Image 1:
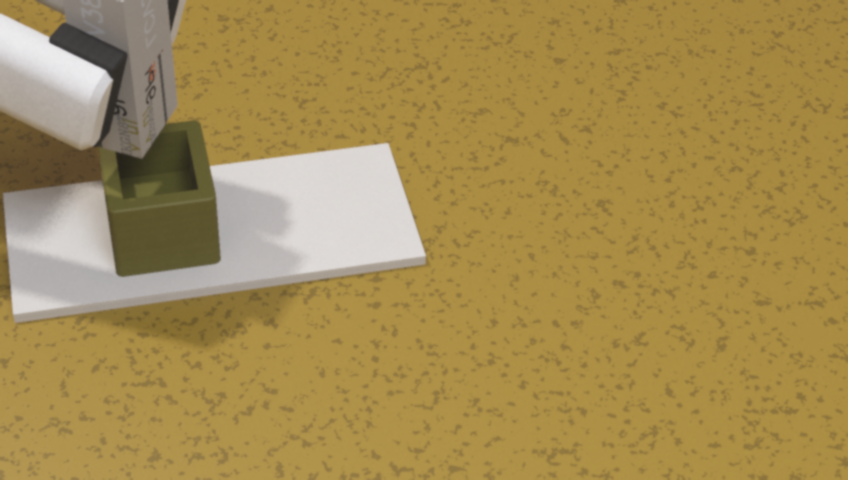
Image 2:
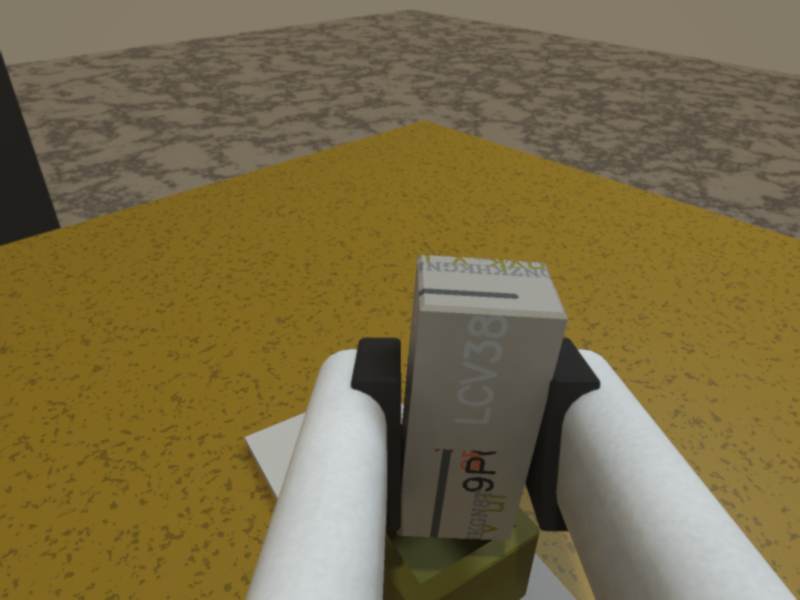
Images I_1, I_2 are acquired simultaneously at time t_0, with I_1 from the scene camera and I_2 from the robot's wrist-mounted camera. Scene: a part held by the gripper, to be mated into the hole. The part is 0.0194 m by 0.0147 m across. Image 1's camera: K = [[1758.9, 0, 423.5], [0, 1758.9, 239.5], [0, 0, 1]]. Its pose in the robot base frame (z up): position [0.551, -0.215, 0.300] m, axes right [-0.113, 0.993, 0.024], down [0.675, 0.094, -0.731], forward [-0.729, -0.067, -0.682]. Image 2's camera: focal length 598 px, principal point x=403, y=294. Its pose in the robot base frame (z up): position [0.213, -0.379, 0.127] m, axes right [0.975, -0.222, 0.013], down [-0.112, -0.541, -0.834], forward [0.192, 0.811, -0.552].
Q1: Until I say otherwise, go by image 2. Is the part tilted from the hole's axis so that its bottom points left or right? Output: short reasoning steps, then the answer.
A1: Bottom at x=450, y=504
30 mm back along its center line: x=471, y=377
If it were straight, that would be at x=461, y=380
The difference has a component of 10.5 px right
At about 6.51 px/mm, that's 10.5 / 6.51 = 1.6 mm
Its tail end leans asin(1.6 / 30) = 3° that way, so its bottom points left
Answer: left

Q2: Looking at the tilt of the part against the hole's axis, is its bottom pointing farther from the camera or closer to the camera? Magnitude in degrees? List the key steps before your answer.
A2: If it were straight, the part would be seen about 37° from end-on
It's seen about 39° from end-on
Its tail end leans 39 - 37 = 2° farther from the camera, so its bottom points closer to the camera
Answer: closer, 2 deg

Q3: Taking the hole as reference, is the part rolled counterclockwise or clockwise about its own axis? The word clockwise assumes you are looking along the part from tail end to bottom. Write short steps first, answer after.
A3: Across its bottom, its midline runs from x=400, y=502 to x=500, y=507
Matched to the hole, that would run from x=408, y=525 to x=489, y=485
So it's rolled about 32° clockwise
Answer: clockwise

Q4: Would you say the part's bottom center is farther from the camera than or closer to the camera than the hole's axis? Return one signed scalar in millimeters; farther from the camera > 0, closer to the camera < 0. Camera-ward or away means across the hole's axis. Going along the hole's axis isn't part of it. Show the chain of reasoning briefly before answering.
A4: Image 2: bottom at x=450, y=504, hole at x=442, y=518
Image 1: bottom at x=131, y=126, hole at x=155, y=164
Let g be the gap along the axis, d the offset away from image 2's camera, and s the offset to the right in image 2
s ≈ 1.2 mm
In image 2 it looks 2.6 mm out along the axis: 0.59 g + 0.81 d - 0.01 s = 2.6
In image 1 it looks 9.4 mm out along the axis: 0.76 g - 0.39 d - 0.52 s = 9.4
Solving: g = 10.8 mm, d = -4.6 mm
Answer: -4.6

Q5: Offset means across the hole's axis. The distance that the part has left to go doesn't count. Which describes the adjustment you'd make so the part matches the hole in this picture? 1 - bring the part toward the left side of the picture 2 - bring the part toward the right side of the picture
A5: 1

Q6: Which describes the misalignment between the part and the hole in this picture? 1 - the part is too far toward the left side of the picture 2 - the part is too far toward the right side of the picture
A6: 2
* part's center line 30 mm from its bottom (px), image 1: x=119, y=27
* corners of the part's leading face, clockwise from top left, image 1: x=123, y=95, x=174, y=108, x=141, y=158, x=88, y=143
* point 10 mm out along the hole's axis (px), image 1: x=151, y=131
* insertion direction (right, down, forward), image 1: [-0.02, 0.73, 0.68]
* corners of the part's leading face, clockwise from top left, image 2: x=400, y=473, x=495, y=477, x=505, y=539, x=400, y=534
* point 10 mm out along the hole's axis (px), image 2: x=445, y=485
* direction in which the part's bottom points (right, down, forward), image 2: [-0.07, 0.85, 0.53]
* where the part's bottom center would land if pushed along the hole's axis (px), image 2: x=447, y=540
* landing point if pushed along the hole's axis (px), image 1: x=135, y=160
